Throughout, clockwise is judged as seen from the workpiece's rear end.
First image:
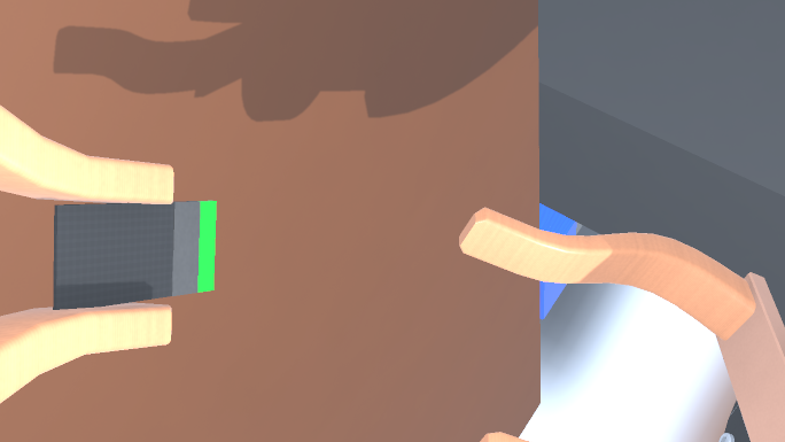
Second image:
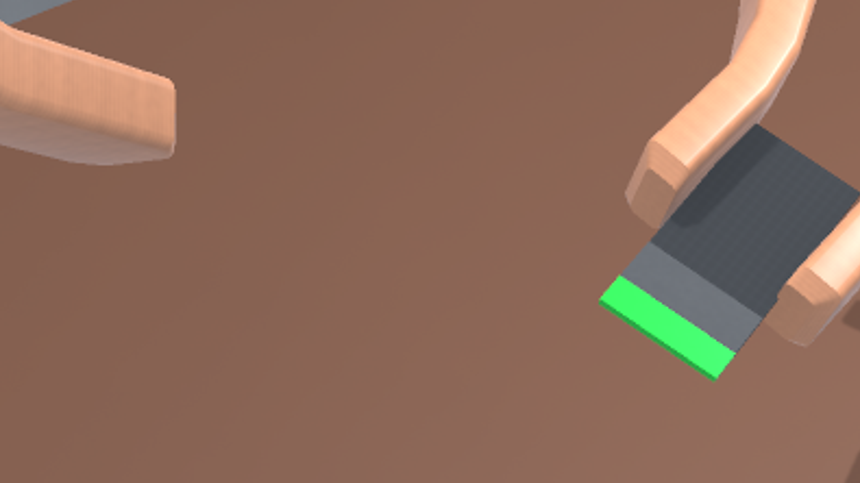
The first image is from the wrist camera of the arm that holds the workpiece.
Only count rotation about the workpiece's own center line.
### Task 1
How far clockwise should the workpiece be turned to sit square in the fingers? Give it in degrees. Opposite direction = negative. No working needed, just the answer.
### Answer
-4.7
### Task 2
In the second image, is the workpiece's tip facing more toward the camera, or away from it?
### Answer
toward
